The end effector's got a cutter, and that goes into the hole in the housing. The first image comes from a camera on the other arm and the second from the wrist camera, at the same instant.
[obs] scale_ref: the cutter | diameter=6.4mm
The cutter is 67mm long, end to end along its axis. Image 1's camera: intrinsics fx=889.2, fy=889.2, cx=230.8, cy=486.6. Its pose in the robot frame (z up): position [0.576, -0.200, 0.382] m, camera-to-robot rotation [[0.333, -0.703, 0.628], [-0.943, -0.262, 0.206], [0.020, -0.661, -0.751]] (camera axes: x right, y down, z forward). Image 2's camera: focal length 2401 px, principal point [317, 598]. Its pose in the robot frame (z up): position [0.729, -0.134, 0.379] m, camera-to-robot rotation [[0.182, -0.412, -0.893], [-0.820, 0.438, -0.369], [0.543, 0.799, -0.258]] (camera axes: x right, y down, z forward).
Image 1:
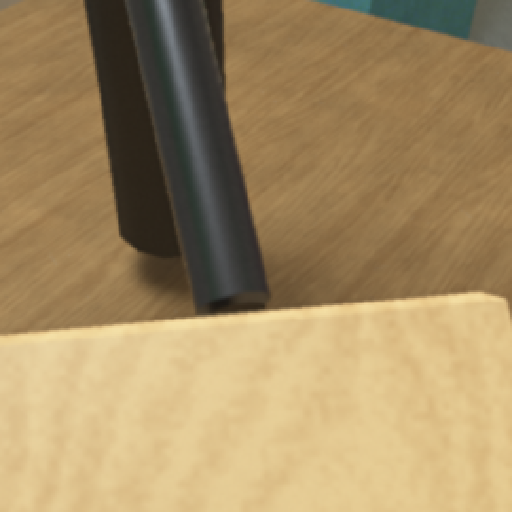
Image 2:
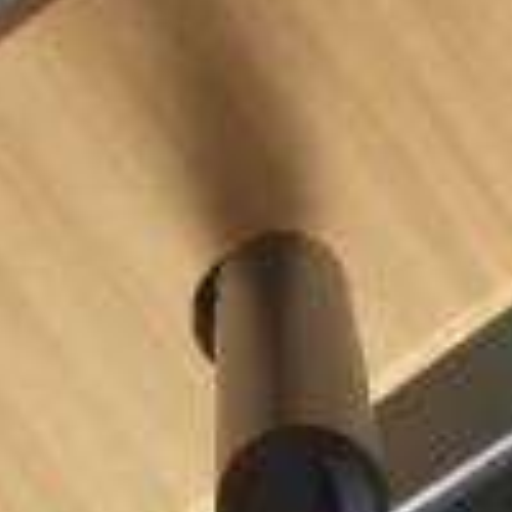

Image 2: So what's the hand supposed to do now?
Tilt the cutter's tail end 9° up in the image, pivoting on its leading end. Shift the cutter 1.1 mm left and 1.5 mm down in the image. Then slide it straight in.
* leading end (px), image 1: [235, 314]
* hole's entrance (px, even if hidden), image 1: [219, 345]
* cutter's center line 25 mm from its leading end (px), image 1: [171, 32]
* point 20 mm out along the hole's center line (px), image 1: [188, 127]
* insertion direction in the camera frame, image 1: [0.13, 0.97, -0.22]
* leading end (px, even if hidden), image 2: [283, 292]
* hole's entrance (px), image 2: [259, 315]
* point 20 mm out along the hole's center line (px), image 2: [271, 377]
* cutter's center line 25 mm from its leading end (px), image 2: [298, 467]
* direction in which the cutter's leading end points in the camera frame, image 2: [-0.04, -0.39, 0.92]
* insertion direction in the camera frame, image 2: [-0.05, -0.24, 0.97]
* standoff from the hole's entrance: 2.9 mm
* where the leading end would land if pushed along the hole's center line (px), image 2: [281, 285]
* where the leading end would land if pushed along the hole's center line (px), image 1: [240, 346]

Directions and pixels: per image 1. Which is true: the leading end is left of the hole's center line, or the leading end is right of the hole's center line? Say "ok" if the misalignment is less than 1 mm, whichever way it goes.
right

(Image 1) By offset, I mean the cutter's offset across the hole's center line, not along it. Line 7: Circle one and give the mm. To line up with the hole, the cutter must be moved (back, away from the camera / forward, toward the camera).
Forward, toward the camera, 0.8 mm
